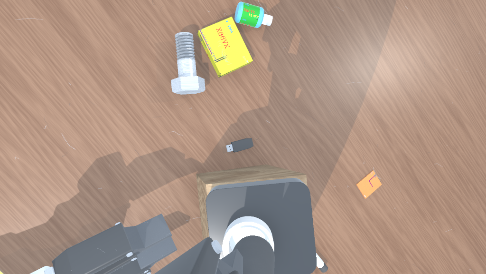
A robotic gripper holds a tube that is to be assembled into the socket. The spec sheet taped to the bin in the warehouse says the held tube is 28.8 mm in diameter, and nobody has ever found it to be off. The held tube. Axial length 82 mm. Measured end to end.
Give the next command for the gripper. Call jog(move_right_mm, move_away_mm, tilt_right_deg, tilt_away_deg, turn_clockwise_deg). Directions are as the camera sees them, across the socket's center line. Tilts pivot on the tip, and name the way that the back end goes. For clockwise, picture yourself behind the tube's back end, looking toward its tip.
jog(-3.7, 3.0, 5, 6, 0)
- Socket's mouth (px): (248, 247)
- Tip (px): (253, 257)
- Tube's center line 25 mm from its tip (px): (249, 270)
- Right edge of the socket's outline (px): (268, 247)
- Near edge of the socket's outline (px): (248, 227)
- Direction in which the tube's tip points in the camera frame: [0.12, 0.09, 0.99]
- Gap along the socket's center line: 0.0230 m
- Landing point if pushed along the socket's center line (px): (253, 243)
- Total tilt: 8°
